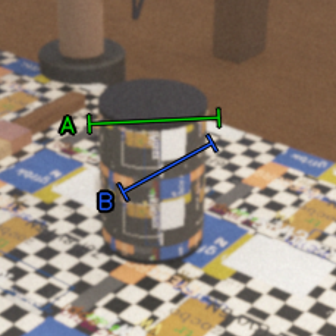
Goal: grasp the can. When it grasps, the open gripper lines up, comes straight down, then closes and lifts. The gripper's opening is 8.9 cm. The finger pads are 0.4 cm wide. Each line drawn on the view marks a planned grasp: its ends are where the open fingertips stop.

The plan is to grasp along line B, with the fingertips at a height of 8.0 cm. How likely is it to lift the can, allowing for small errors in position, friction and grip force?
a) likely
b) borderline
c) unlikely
c
